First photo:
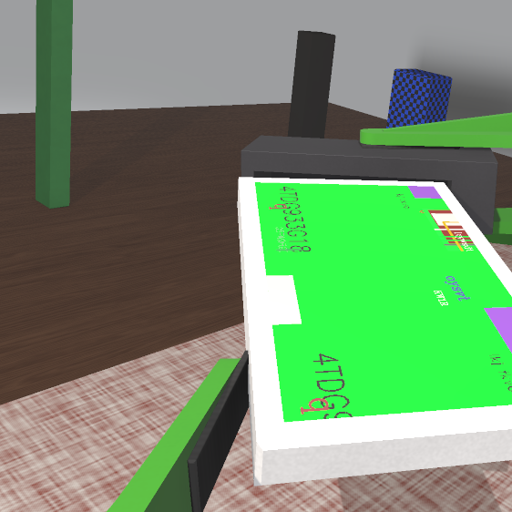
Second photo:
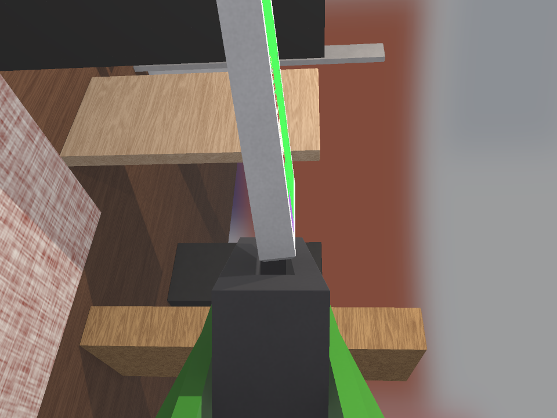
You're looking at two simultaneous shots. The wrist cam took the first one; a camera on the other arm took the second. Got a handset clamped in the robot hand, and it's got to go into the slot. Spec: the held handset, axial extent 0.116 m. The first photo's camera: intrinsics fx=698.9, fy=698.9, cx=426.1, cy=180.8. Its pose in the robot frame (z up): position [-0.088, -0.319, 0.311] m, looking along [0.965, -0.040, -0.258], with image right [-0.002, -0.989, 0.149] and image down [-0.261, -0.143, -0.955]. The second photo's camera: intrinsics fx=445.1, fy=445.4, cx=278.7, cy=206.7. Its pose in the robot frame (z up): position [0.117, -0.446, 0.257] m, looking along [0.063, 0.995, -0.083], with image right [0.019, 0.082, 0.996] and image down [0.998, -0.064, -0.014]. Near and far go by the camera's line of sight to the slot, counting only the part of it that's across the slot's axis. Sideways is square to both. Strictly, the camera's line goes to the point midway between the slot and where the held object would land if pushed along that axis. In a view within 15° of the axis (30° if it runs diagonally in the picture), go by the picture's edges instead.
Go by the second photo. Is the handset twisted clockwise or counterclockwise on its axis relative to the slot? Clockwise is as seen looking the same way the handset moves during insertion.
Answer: Clockwise
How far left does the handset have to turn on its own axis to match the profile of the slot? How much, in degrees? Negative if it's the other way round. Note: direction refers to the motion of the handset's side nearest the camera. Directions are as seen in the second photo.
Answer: -3.7
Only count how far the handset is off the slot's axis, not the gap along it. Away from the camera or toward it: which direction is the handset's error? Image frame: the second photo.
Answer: Away from the camera.
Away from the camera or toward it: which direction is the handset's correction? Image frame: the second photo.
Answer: Toward the camera.
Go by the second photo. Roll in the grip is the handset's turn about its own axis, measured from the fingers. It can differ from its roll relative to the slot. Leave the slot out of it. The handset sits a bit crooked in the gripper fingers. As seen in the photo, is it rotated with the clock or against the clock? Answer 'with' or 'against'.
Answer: with
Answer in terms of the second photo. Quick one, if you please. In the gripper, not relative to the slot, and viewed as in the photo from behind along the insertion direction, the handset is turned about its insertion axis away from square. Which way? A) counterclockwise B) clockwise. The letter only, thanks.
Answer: B
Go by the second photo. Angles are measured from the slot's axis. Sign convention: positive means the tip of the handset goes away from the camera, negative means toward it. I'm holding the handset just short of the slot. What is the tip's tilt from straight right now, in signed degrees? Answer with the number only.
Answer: 15.7
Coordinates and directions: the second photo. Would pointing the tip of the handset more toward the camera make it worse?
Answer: No
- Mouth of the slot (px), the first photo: (352, 190)
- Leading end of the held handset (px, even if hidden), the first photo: (343, 191)
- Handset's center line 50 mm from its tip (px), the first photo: (374, 267)
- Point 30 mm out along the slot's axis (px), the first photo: (342, 215)
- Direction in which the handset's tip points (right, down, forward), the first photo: [-0.26, -0.38, 0.89]
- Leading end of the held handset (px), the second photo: (281, 216)
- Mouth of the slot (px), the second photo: (273, 252)
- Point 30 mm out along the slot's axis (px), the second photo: (274, 158)
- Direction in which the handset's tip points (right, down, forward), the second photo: [0.13, 0.93, 0.33]
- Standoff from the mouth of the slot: 12 mm
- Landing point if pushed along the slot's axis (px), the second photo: (281, 251)
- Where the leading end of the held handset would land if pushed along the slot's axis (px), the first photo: (347, 183)
